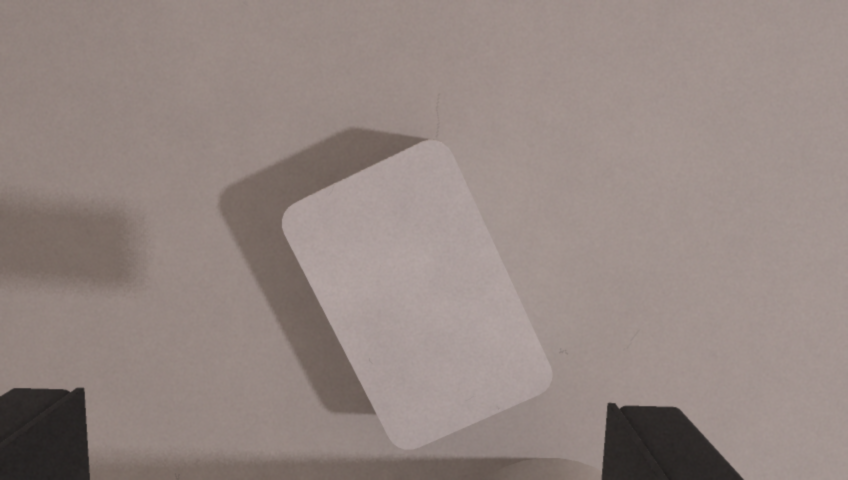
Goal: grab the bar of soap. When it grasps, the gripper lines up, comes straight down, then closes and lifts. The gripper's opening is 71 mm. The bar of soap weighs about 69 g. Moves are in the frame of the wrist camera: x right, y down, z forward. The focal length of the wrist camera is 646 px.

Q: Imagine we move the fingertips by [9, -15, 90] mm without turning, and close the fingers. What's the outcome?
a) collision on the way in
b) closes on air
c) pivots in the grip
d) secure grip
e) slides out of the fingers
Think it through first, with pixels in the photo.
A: Open fingertips: [291, 292] and [545, 299]
Their height above the table: 19 mm
Way in: clear.
The fingers overlap it by 4 mm from their tips.
Width at the pads: 65 mm
Once gripped, the pads press on it about 15° from head-on.
Weight: about 69 g
Center of mass: [420, 291], 1 mm horizontally from the middle of where it's gripped
The pads can hold that.
Answer: d

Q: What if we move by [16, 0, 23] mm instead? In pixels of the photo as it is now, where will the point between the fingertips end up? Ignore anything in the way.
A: [451, 418]

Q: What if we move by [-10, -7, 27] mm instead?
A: [307, 371]

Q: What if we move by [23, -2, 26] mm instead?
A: [490, 400]

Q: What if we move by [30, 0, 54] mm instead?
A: [508, 379]
